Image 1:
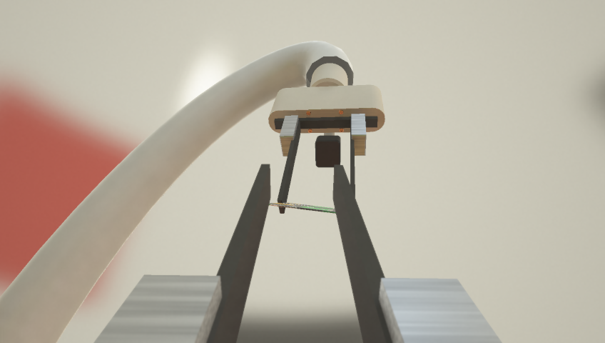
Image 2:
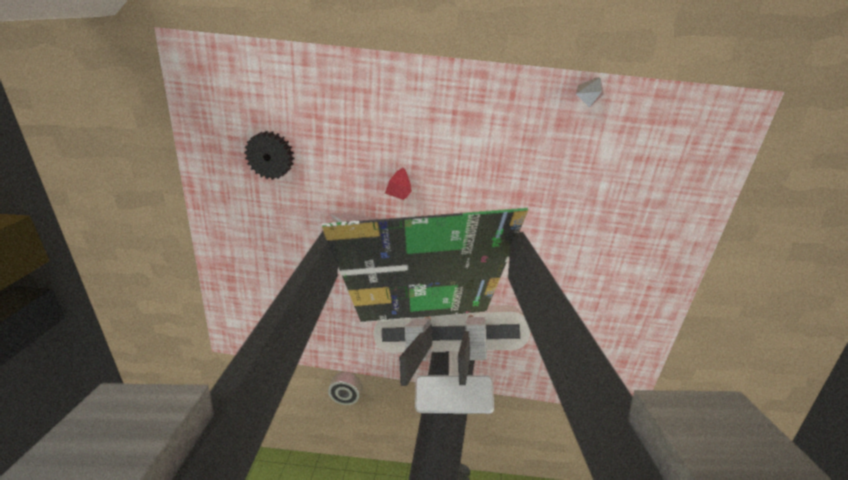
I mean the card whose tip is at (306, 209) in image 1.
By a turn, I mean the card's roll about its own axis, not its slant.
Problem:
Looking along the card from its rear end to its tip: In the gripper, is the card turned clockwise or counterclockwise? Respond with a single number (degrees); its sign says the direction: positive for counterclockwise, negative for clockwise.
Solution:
6
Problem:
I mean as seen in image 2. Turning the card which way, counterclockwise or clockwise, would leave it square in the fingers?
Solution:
clockwise
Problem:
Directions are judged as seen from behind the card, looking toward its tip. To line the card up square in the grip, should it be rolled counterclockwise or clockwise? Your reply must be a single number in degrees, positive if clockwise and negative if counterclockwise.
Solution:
6
